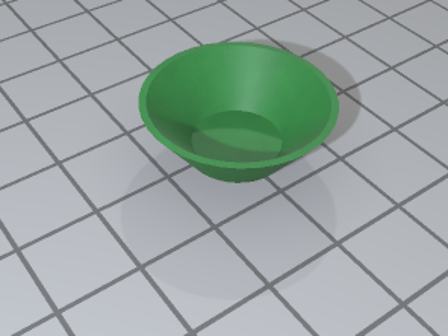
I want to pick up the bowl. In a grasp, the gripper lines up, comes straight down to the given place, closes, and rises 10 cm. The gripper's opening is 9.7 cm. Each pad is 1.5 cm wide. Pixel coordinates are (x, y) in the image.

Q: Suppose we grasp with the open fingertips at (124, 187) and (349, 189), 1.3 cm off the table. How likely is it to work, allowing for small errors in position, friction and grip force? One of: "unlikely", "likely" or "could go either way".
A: unlikely
